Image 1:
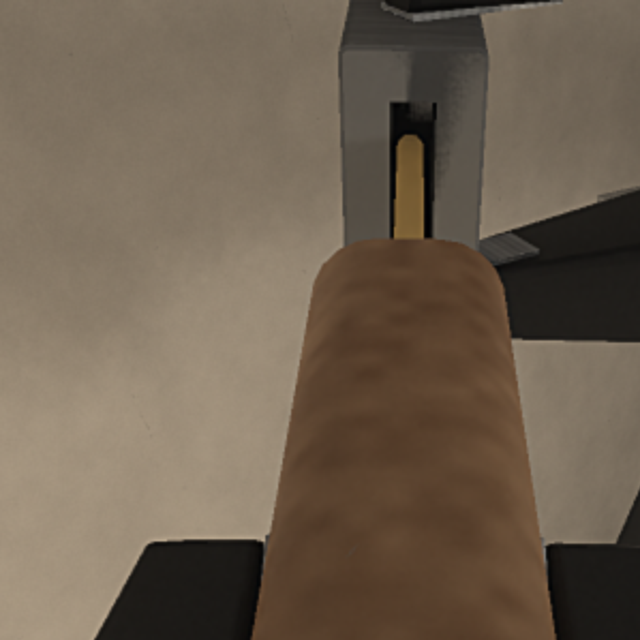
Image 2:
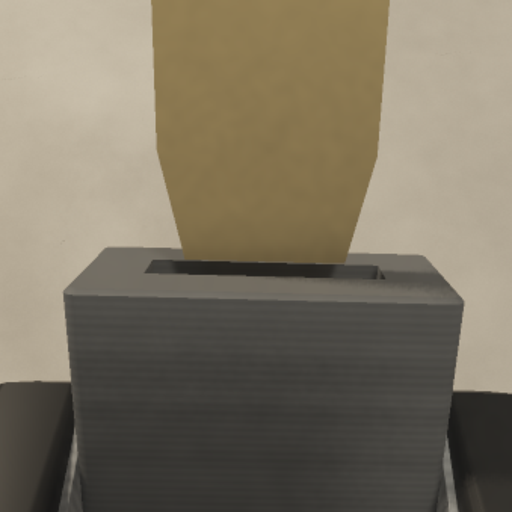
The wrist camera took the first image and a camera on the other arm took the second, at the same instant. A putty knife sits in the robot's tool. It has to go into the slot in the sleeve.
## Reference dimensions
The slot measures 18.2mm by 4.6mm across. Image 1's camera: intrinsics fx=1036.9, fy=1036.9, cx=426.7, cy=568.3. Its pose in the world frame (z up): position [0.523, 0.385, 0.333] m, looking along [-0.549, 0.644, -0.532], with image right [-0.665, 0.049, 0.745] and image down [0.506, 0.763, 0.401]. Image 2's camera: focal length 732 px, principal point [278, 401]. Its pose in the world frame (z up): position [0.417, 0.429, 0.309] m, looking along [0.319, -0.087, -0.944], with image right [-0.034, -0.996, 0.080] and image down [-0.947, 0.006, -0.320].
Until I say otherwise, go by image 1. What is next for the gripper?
It's lined up and straight, so guide it straight in.
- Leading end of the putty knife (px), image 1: [409, 196]
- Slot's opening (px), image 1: [412, 193]
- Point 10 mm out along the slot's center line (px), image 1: [411, 231]
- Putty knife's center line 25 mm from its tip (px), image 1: [408, 304]
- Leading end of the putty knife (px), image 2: [265, 259]
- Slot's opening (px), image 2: [265, 269]
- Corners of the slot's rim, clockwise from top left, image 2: [152, 259], [377, 265], [386, 279], [143, 273]
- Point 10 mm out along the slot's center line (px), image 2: [268, 132]
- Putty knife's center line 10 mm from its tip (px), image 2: [268, 122]
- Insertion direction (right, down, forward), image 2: [-0.03, 0.92, 0.40]
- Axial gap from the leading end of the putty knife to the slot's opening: 0.7 mm
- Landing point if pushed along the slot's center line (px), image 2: [264, 268]
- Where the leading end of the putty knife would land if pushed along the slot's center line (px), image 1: [409, 194]

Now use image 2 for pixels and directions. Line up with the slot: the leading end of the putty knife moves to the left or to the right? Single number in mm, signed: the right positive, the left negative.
0.1
